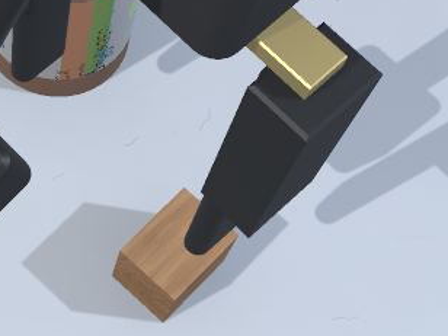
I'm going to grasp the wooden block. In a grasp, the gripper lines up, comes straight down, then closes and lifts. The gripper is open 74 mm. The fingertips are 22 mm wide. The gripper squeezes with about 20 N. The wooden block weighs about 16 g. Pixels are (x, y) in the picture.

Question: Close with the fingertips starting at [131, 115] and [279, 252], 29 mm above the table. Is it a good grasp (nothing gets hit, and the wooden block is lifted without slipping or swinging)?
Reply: No
